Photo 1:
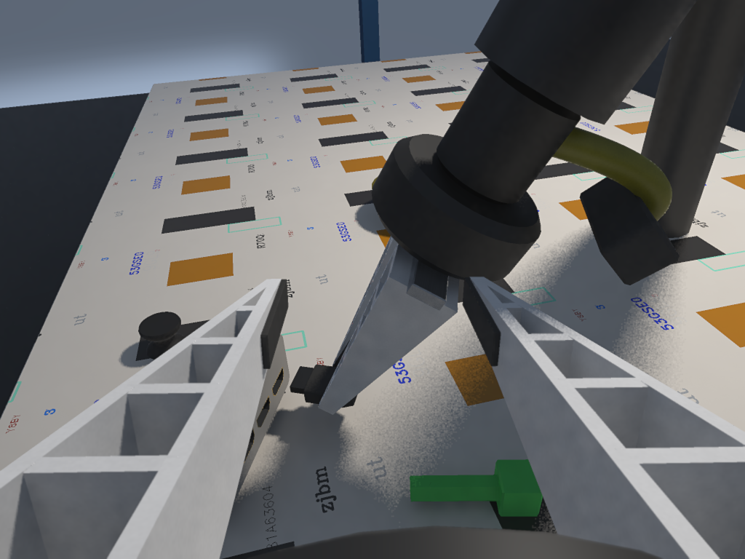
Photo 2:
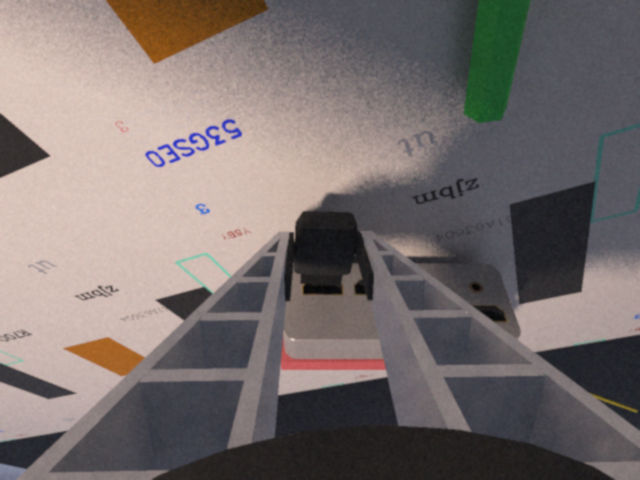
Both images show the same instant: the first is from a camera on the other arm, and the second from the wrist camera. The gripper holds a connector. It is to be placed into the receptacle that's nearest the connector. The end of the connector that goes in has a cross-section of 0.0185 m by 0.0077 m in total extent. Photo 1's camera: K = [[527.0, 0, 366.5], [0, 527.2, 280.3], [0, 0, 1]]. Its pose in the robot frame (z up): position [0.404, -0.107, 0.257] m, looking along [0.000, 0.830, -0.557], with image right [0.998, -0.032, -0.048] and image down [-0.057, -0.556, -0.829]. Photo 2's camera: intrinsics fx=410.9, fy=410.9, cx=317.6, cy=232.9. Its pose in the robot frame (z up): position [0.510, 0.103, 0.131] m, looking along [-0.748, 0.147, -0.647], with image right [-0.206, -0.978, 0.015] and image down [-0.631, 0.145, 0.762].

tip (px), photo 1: (295, 380)
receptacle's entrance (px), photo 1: (278, 382)
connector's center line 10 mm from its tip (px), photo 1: (310, 382)
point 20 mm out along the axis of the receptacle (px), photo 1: (308, 386)
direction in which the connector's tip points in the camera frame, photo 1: [-0.97, -0.09, 0.23]
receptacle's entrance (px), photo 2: (322, 287)
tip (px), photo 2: (320, 277)
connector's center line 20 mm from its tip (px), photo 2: (323, 251)
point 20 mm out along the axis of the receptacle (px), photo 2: (324, 262)
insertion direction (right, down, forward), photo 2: [-0.03, 0.65, 0.76]
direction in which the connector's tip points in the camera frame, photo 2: [-0.07, 0.64, 0.77]
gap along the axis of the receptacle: 11 mm
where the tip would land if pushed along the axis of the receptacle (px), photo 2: (319, 290)
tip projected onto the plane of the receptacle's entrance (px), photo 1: (278, 378)
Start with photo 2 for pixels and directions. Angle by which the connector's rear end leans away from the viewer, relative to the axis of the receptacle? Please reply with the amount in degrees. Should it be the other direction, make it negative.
0
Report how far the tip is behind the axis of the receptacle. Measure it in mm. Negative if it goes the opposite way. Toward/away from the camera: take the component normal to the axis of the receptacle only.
-2
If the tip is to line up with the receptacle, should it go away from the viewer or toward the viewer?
away
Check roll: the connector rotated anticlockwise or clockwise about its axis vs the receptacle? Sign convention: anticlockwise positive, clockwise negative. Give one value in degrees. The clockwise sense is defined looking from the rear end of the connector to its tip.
0
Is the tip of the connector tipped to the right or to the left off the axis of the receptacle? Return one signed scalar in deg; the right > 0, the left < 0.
-2
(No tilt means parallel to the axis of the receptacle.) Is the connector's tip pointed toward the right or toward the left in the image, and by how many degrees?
Toward the left, 2°
